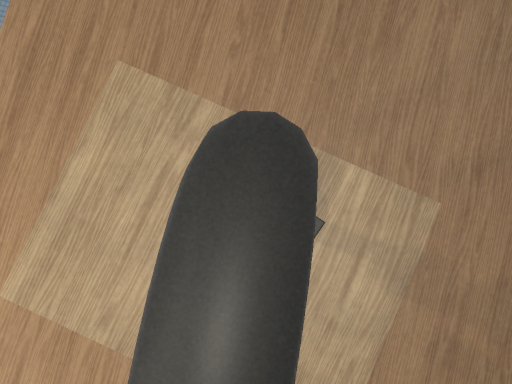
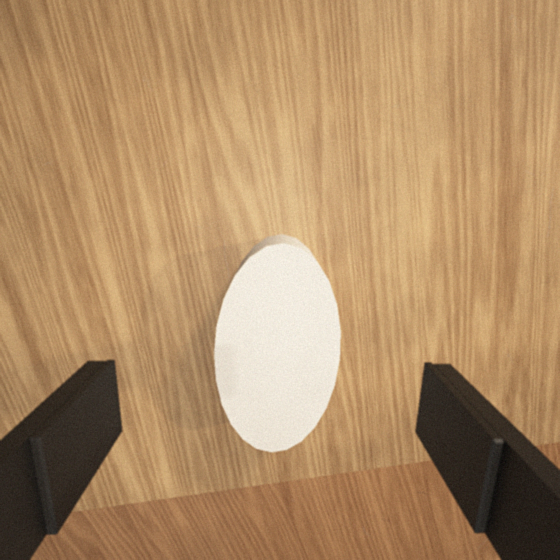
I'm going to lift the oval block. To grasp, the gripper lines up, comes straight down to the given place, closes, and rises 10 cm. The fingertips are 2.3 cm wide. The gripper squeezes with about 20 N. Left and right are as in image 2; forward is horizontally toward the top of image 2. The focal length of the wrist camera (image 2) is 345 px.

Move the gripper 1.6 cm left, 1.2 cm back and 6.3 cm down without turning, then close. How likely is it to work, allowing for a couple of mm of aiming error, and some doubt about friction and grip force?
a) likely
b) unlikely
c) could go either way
c

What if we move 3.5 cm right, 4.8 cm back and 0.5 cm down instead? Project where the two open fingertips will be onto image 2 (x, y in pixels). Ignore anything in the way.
[248, 513] and [500, 512]

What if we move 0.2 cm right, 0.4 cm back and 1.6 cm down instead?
[149, 380] and [405, 381]
